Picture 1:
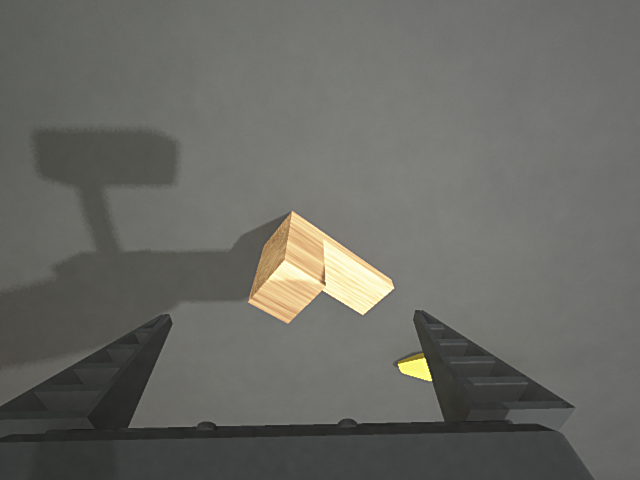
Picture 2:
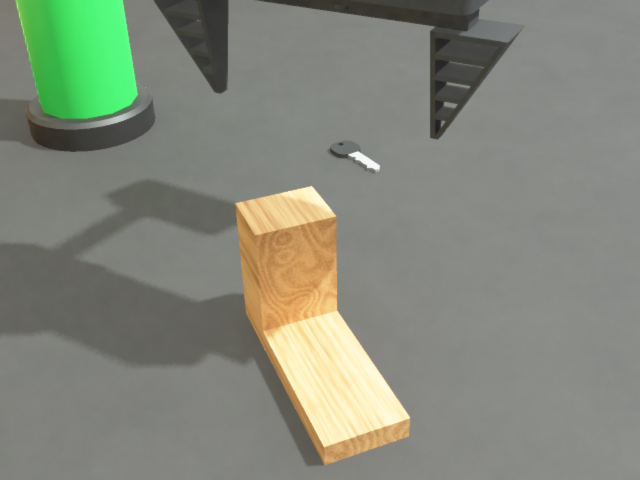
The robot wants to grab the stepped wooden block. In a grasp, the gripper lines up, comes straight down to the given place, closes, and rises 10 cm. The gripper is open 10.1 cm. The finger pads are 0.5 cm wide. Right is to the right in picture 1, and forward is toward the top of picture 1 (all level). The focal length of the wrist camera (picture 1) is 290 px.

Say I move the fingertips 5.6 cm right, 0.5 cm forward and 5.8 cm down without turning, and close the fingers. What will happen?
A finger hits the stepped wooden block on the way in.
